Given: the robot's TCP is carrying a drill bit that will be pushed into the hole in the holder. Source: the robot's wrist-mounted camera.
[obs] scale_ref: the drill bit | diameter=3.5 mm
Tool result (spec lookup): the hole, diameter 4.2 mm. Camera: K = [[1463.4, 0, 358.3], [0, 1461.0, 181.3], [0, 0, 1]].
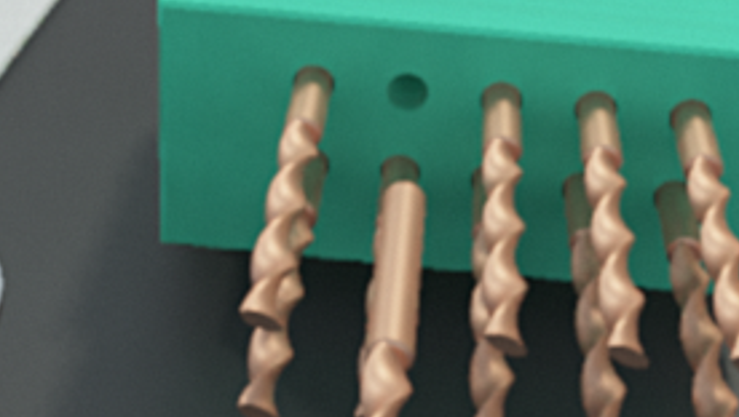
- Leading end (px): (404, 198)
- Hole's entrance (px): (407, 92)
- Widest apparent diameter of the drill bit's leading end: 41 px
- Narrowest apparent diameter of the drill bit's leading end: 35 px
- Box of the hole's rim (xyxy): [386, 73, 428, 110]
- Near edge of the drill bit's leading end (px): (406, 180)
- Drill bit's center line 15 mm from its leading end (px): (395, 296)
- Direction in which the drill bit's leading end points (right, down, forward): [0.08, -0.50, 0.86]
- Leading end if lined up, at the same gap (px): (396, 197)
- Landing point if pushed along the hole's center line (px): (414, 92)
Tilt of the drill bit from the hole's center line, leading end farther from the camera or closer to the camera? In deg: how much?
1° farther
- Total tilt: 1°
